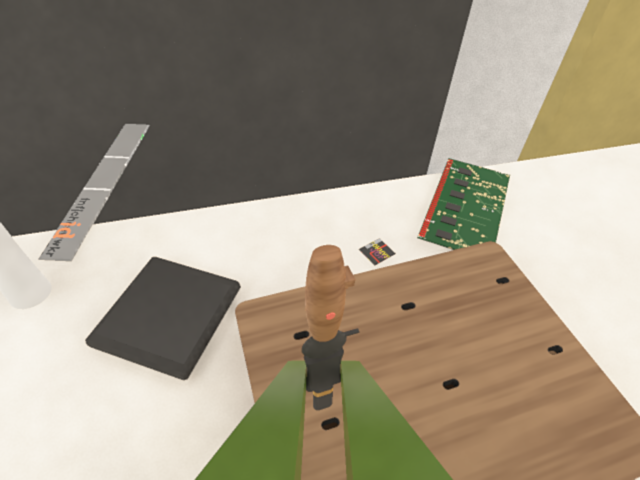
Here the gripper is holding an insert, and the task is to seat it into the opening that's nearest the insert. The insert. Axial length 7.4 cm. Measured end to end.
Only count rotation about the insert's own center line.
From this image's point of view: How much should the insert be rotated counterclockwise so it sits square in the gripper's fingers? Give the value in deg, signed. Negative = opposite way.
-19

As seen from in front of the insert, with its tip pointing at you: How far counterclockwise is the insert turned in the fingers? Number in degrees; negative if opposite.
-19

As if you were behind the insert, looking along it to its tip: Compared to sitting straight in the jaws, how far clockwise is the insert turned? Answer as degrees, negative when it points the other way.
-19
